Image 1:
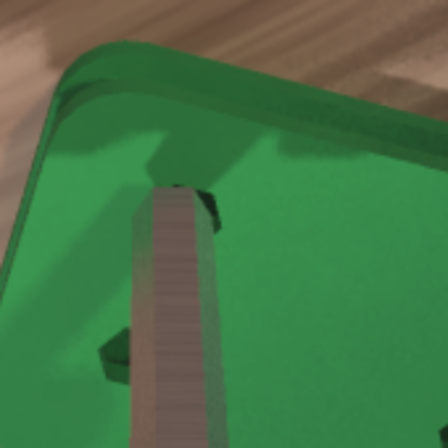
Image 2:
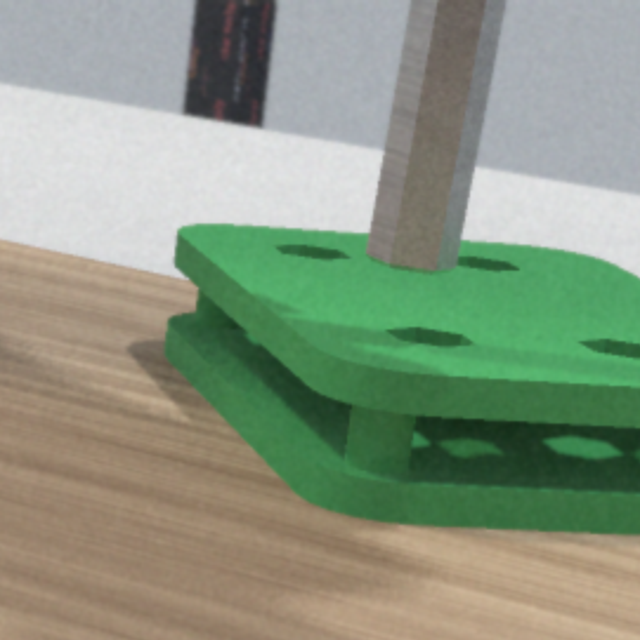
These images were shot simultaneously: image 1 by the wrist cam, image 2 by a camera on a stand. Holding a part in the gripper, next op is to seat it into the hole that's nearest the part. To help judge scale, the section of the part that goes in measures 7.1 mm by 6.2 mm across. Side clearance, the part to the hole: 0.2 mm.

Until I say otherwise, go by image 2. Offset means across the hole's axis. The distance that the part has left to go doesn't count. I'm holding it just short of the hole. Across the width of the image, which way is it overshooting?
To the left.
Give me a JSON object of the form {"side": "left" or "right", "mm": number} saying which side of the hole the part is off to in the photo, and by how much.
{"side": "left", "mm": 2.4}
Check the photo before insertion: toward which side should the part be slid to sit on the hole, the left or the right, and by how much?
The right, 2.4 mm
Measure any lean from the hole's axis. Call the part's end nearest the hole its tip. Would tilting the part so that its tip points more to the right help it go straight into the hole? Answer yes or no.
yes
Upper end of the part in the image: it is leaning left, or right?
right
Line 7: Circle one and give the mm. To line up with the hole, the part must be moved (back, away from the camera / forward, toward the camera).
Back, away from the camera, 3.3 mm
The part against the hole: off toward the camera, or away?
toward the camera
